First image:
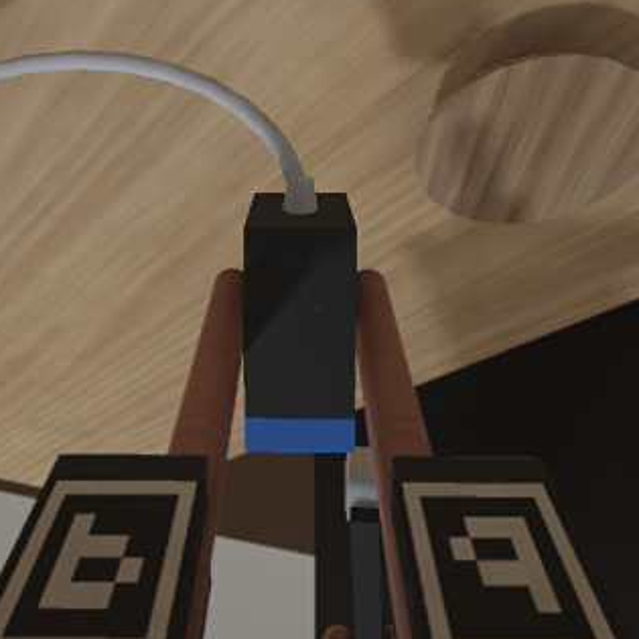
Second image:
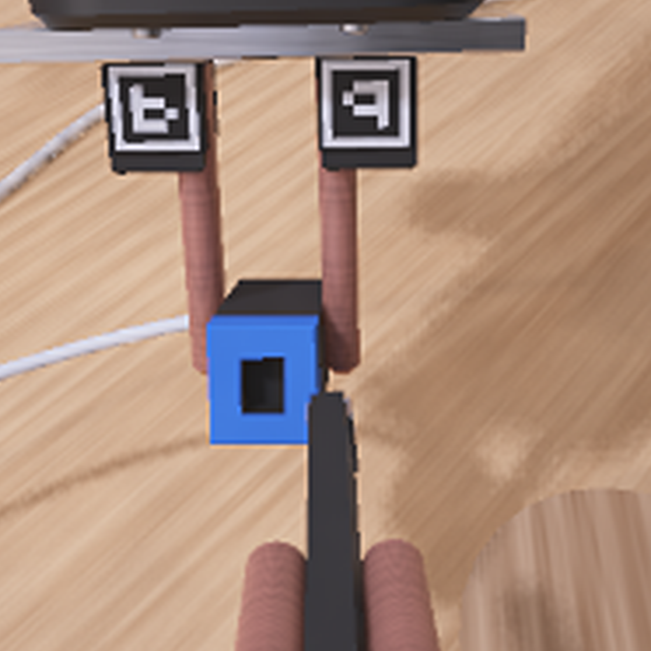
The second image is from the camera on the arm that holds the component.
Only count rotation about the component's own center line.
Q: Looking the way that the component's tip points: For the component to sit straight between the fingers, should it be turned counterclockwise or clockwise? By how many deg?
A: Clockwise, 6°
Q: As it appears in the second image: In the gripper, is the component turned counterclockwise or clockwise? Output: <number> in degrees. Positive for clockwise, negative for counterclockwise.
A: -6
